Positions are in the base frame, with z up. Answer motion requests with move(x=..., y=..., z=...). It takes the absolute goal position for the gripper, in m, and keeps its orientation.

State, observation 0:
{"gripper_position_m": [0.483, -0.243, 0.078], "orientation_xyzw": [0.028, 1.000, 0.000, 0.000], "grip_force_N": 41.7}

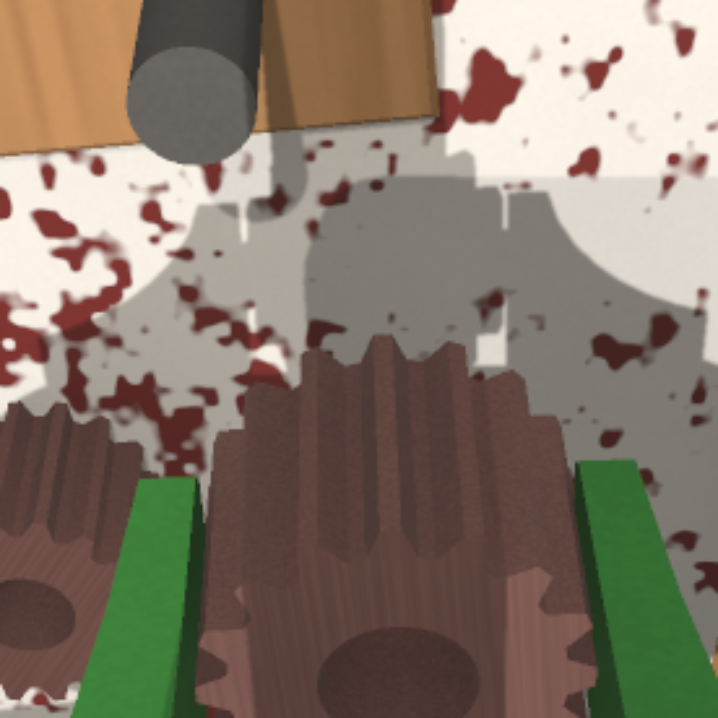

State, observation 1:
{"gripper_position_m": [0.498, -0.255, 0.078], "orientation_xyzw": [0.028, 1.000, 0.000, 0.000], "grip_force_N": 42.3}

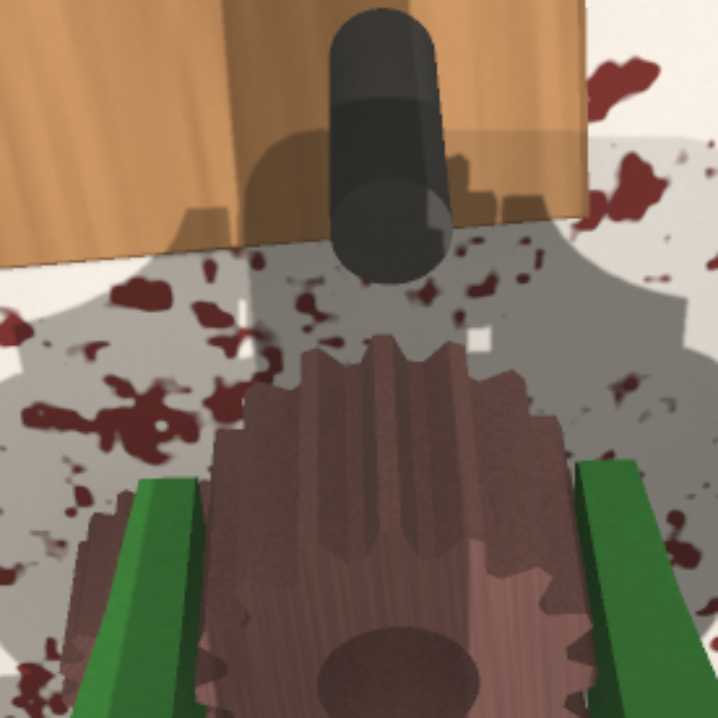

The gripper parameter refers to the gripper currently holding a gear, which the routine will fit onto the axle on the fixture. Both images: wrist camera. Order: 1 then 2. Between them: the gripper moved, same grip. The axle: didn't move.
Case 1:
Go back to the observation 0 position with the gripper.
move(x=0.483, y=-0.243, z=0.078)

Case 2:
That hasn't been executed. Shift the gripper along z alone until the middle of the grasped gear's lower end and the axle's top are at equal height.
move(x=0.498, y=-0.255, z=0.053)
